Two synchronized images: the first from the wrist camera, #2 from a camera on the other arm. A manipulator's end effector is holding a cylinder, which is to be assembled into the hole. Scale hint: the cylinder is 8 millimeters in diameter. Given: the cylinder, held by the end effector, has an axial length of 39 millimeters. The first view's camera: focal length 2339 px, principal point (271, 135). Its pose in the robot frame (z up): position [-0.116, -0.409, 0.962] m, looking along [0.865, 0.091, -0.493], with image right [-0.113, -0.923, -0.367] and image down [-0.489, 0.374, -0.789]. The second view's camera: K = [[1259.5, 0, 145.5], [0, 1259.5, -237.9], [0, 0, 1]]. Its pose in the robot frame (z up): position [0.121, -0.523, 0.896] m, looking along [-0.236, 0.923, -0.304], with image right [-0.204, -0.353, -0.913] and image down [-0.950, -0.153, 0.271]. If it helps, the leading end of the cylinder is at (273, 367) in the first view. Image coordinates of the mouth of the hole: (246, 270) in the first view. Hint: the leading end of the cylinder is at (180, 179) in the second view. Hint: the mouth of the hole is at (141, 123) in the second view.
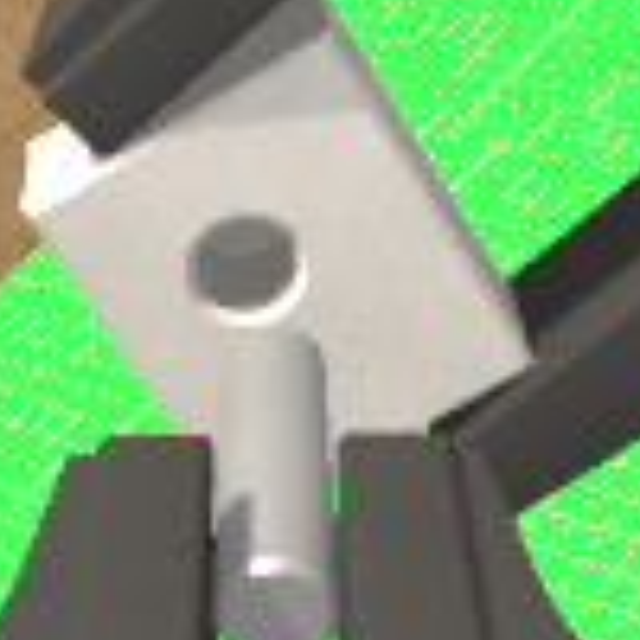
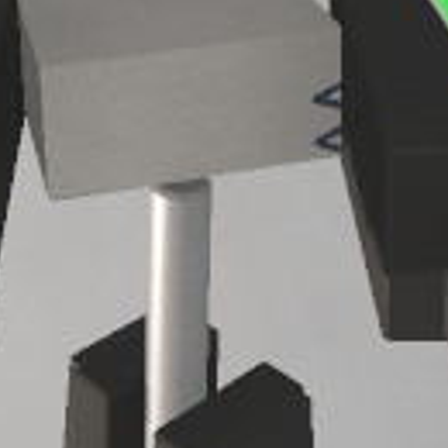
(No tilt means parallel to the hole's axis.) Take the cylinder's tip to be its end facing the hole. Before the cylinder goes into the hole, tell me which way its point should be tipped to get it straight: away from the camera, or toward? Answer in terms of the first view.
Toward
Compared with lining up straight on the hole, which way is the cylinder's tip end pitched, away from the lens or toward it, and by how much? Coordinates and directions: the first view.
Away from the lens, 3°
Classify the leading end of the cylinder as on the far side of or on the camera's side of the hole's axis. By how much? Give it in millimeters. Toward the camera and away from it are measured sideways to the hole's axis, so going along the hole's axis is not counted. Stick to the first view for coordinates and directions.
Far side, 4.6 mm
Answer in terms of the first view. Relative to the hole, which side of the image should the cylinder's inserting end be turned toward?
Left
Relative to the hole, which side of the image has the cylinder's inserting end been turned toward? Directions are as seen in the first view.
Right
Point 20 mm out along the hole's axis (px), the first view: (257, 381)
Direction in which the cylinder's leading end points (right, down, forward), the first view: [0.00, -0.31, 0.95]
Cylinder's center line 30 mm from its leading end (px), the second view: (176, 390)
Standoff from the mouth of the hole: 8.8 mm
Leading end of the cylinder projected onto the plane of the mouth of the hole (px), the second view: (177, 114)
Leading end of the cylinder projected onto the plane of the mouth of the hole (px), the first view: (268, 319)
